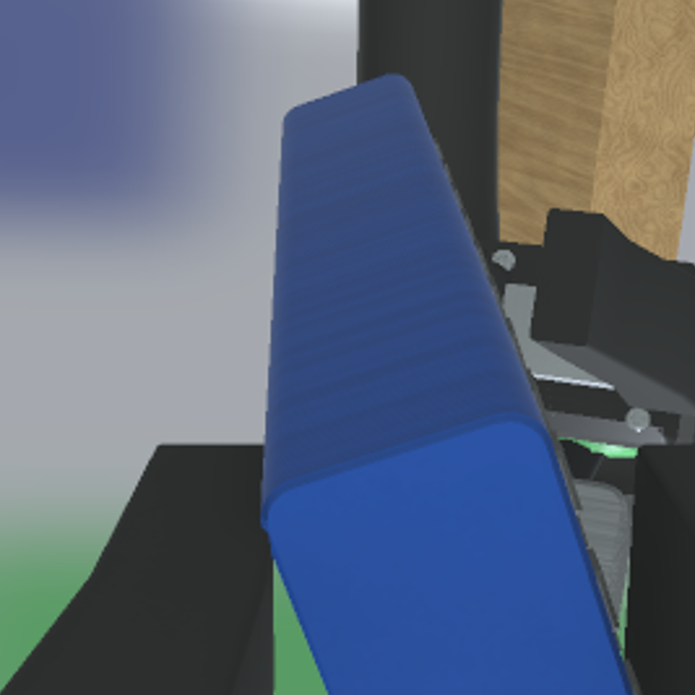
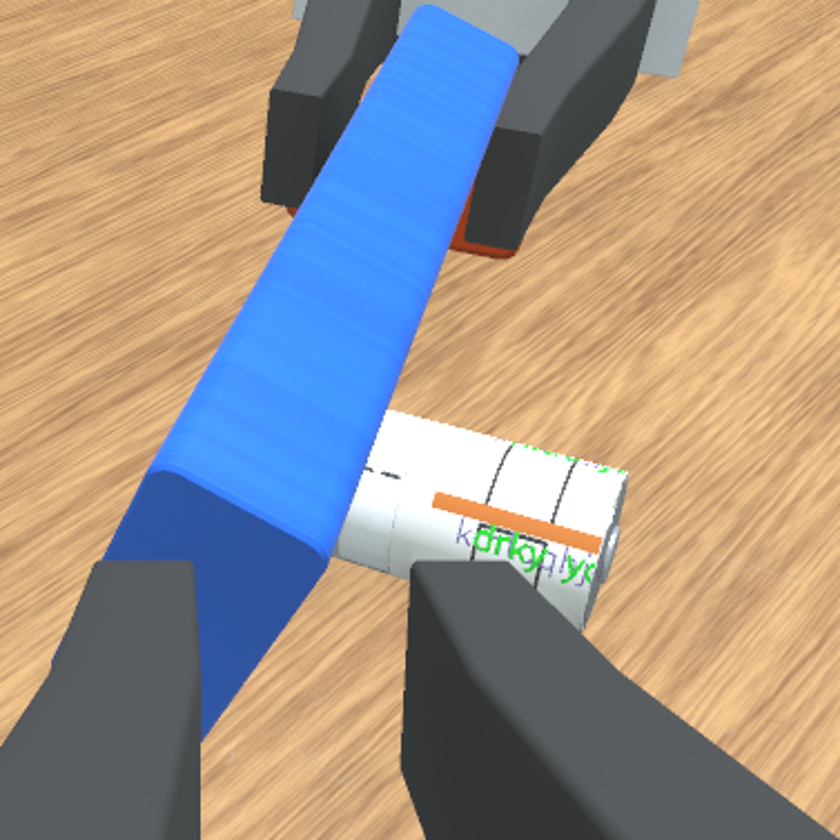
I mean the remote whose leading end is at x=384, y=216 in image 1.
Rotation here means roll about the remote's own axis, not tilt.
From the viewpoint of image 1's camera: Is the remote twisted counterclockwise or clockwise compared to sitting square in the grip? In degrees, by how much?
Counterclockwise, 19°
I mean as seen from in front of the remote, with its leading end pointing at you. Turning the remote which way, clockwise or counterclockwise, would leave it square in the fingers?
Counterclockwise
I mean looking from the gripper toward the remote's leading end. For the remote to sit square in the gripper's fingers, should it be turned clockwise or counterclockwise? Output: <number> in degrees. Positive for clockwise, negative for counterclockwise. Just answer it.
19
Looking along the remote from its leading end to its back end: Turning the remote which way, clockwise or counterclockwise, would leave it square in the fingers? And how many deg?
Counterclockwise, 19°
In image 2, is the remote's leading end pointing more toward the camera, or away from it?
Toward
